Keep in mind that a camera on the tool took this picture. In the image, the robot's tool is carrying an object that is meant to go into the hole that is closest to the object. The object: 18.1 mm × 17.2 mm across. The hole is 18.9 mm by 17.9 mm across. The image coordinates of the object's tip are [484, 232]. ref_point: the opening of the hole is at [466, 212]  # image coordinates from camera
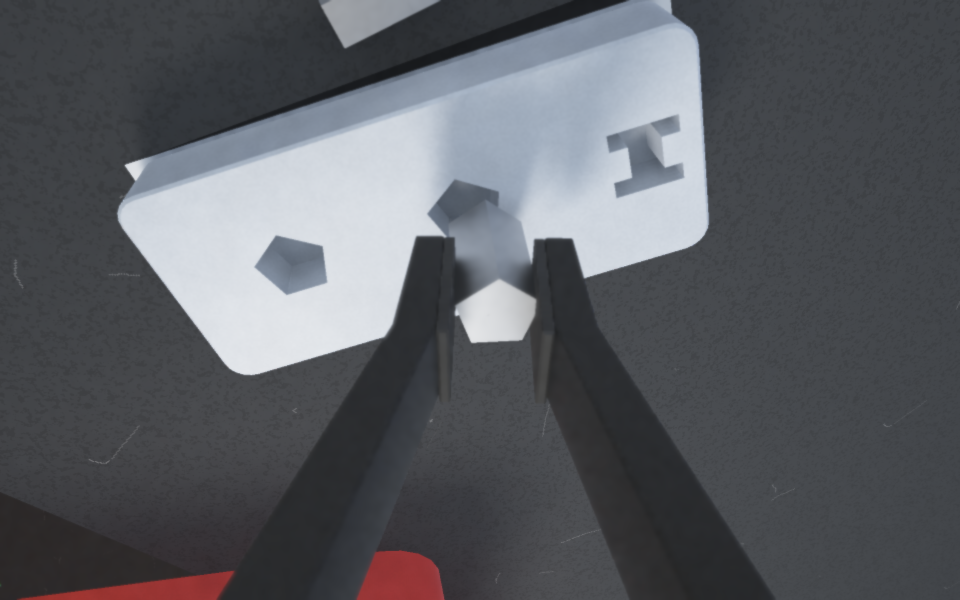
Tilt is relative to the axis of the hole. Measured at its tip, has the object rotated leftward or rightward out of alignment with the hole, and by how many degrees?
Rightward, 2°
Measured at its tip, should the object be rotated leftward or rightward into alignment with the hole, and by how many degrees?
Leftward, 2°
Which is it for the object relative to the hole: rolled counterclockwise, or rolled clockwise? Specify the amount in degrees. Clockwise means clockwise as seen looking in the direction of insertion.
clockwise, 16 deg
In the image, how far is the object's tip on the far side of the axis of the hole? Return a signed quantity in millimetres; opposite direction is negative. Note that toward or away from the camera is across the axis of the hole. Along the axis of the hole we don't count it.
+4.3
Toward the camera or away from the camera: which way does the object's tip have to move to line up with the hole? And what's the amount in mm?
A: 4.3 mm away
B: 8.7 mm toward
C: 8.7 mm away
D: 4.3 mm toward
D
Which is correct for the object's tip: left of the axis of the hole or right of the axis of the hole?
right
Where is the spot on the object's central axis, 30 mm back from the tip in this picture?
[497, 310]
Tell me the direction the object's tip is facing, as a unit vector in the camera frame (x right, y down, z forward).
[-0.08, -0.63, 0.77]
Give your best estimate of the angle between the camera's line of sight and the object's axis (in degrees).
34 deg
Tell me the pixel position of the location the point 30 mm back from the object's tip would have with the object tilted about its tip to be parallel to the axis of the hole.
[502, 306]
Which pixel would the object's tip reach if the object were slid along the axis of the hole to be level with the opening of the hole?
[482, 224]
